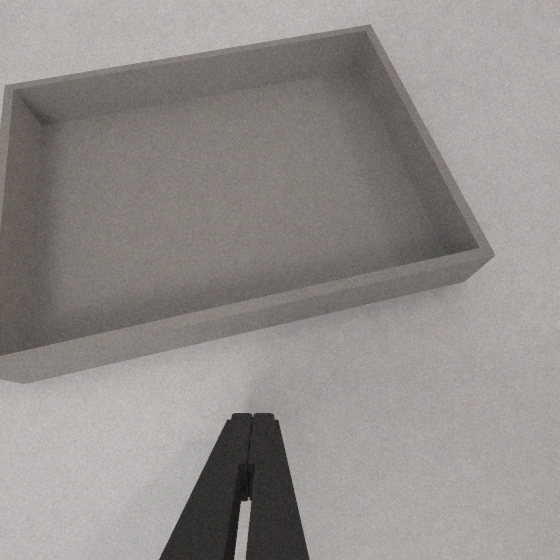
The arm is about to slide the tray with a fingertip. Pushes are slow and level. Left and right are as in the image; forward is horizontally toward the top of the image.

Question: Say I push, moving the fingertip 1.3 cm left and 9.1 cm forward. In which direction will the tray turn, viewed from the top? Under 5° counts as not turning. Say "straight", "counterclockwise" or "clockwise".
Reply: straight
